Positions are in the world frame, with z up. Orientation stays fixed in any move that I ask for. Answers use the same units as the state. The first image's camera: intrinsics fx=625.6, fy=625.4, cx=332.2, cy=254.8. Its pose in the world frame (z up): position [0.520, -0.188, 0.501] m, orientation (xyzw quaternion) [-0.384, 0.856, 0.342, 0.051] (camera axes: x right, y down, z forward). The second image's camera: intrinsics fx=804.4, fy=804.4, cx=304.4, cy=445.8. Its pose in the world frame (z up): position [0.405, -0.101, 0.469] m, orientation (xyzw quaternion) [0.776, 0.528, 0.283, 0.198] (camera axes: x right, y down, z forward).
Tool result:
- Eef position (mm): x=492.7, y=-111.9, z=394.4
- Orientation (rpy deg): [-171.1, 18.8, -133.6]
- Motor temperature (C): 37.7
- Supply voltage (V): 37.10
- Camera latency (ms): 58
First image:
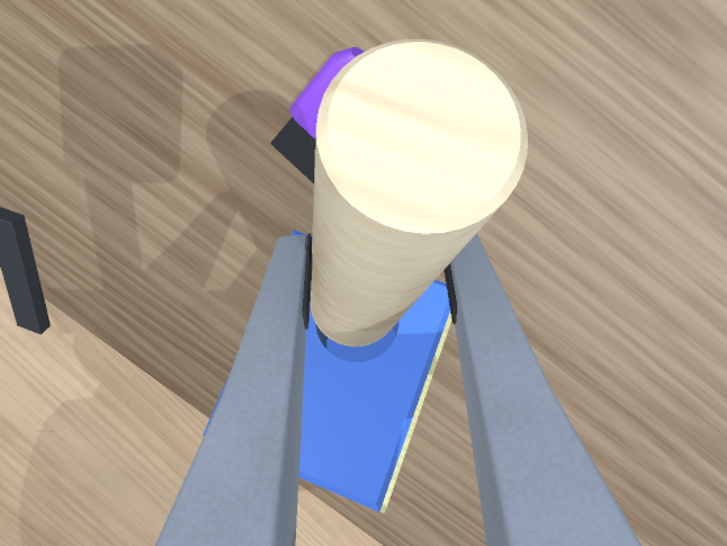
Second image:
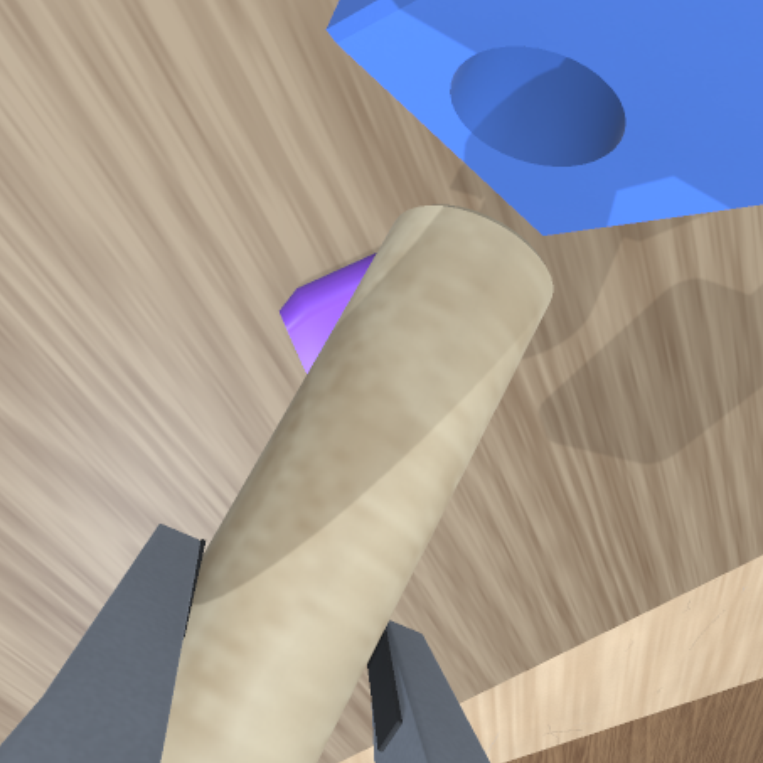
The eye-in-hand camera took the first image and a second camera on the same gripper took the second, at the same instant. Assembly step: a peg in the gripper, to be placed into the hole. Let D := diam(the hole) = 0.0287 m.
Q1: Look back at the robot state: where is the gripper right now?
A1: x=492.7, y=-111.9, z=394.4

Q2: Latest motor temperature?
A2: 37.7 C

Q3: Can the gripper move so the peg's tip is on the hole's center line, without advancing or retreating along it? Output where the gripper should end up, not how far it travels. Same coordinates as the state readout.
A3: x=493.5, y=-111.8, z=394.0
